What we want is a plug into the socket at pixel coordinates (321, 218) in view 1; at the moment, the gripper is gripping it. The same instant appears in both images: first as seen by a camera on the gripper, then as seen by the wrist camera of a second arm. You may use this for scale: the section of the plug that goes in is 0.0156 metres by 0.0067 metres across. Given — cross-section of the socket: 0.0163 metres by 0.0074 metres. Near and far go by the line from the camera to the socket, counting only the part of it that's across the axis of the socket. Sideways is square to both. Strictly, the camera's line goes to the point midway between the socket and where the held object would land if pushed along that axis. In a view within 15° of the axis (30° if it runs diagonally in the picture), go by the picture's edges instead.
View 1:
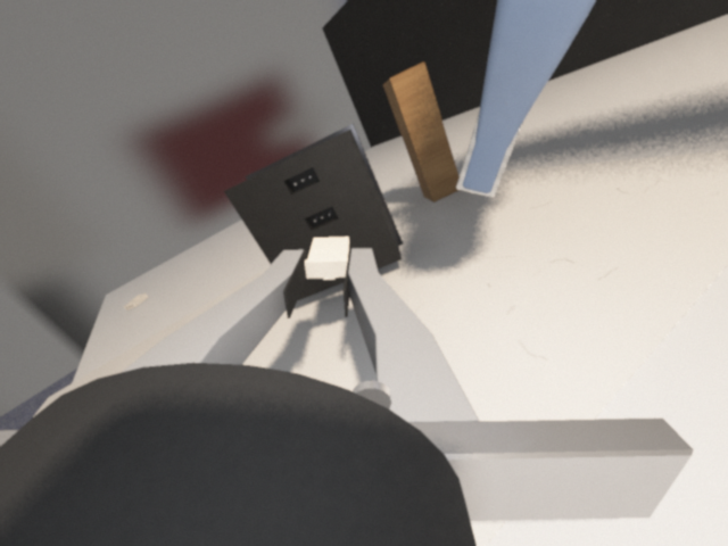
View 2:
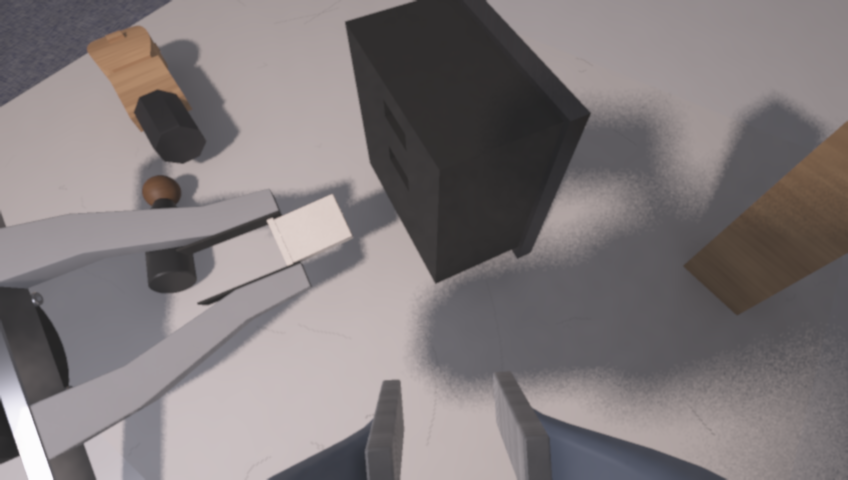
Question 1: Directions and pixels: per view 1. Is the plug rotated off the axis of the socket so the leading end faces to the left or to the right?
left
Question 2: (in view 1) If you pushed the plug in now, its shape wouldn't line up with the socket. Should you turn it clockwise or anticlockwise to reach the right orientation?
Turn it anticlockwise.
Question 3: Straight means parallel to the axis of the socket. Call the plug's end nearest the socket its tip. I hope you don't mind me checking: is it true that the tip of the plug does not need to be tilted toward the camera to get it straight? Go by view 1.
Yes
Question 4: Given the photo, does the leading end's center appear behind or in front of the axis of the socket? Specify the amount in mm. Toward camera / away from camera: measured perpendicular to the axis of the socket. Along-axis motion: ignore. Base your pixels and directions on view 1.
behind, 1 mm
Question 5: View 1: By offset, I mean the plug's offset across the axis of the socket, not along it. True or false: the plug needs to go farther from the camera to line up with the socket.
False
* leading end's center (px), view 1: (332, 243)
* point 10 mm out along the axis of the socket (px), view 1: (318, 224)
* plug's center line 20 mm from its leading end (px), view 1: (328, 265)
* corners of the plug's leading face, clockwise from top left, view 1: (313, 237), (348, 236), (349, 249), (315, 251)
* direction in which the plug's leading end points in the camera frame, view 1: [-0.04, -0.51, 0.86]
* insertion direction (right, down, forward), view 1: [0.00, -0.44, 0.90]
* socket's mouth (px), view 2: (398, 168)
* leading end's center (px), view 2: (343, 216)
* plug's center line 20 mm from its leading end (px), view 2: (289, 240)
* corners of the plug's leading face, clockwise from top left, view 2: (332, 193), (335, 198), (353, 237), (352, 235)
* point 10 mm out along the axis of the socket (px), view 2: (371, 178)
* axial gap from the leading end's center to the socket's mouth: 23 mm
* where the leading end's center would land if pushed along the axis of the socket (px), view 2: (405, 191)
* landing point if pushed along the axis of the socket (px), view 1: (336, 227)
